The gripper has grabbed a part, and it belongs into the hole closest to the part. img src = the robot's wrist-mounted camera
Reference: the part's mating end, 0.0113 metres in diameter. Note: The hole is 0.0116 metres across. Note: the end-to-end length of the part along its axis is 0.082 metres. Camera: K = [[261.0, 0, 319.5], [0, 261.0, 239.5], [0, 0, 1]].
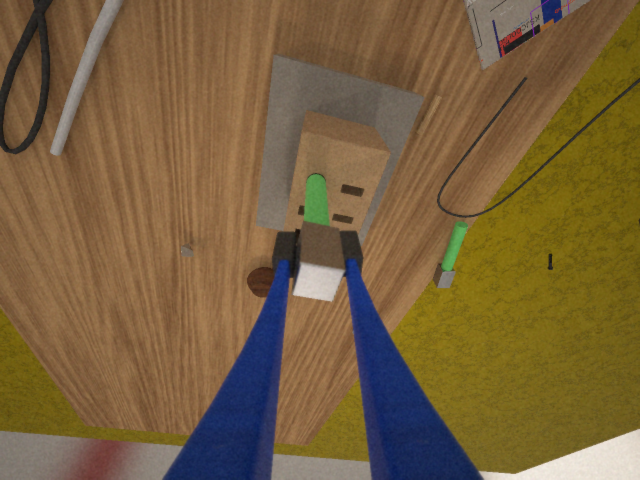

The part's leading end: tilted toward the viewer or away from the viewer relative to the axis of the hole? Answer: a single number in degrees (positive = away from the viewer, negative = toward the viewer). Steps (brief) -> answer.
If it were straight, the part would be seen about 25° from end-on
It's seen about 22° from end-on
Its back end leans 25 - 22 = 3° toward the viewer, so its leading end points away from the viewer
Answer: 3

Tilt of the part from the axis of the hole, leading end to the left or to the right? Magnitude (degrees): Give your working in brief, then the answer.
Leading end at [316, 183]
50 mm back along its center line: [316, 229]
If it were straight, that would be at [314, 233]
The difference has a component of 2.2 px to the right
At about 2.37 px/mm, that's 2.2 / 2.37 = 0.9 mm
Its back end leans asin(0.9 / 50) = 1° that way, so its leading end points to the left
Answer: 1 deg left
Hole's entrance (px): [316, 182]
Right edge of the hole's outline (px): [326, 183]
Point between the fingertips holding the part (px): [317, 240]
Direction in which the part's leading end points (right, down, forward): [-0.02, -0.57, 0.82]
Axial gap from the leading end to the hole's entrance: 1.3 mm
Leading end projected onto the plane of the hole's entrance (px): [316, 182]
